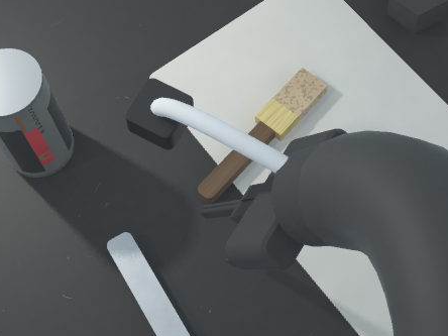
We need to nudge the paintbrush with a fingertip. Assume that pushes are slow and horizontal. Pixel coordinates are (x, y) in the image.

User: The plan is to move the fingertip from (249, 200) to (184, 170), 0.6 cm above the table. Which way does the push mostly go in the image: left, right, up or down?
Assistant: left

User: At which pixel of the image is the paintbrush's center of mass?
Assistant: (266, 129)

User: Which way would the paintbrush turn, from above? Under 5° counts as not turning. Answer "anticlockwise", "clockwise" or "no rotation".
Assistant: clockwise
